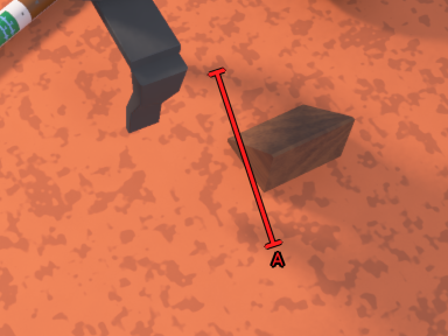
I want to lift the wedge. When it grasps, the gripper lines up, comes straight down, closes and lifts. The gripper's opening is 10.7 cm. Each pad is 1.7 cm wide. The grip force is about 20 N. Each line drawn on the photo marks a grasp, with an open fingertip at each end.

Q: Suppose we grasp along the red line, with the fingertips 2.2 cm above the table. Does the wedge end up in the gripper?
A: No.
